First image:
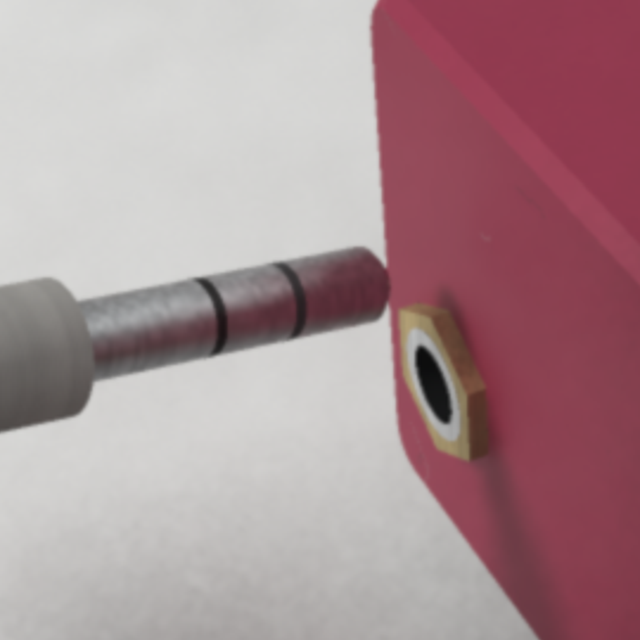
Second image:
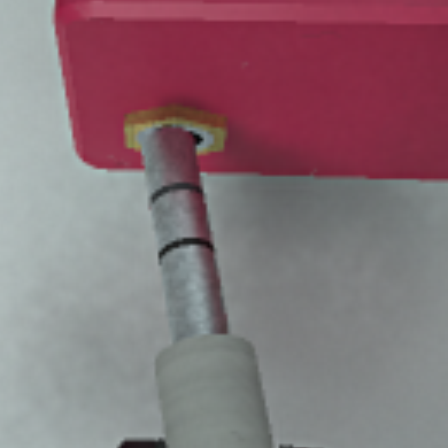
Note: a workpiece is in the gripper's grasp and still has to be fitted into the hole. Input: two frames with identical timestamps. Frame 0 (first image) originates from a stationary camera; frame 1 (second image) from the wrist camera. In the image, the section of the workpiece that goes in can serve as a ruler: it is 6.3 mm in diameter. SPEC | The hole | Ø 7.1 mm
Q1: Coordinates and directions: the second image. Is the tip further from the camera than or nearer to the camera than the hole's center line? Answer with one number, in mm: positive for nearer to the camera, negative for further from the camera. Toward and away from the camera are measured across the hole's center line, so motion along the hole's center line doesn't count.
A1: 12.0
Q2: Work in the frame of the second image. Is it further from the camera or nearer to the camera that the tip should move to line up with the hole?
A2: further
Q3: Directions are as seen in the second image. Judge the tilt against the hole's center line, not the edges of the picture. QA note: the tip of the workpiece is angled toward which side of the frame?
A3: Left
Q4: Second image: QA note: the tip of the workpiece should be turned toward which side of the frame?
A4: Right
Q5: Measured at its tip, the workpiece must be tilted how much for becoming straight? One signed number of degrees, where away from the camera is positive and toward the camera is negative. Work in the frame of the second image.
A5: -17°
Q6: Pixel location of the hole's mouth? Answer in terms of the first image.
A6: (433, 384)
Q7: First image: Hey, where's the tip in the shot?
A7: (373, 282)
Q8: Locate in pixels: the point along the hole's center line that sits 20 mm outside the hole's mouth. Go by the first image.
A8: (215, 460)
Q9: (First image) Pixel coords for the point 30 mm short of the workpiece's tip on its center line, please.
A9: (57, 347)
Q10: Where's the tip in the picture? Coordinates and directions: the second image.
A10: (166, 137)
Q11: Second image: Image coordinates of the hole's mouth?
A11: (174, 138)
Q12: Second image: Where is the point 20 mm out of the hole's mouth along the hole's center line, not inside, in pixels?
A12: (168, 289)
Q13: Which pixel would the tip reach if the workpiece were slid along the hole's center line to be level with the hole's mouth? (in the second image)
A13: (167, 103)
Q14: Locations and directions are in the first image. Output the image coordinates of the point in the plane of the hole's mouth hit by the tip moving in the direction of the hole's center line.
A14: (422, 266)
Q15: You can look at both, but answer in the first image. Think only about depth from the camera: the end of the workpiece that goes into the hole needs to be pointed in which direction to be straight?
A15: Toward the camera
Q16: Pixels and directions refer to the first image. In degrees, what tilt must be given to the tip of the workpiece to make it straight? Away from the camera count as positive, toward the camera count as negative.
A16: -18°
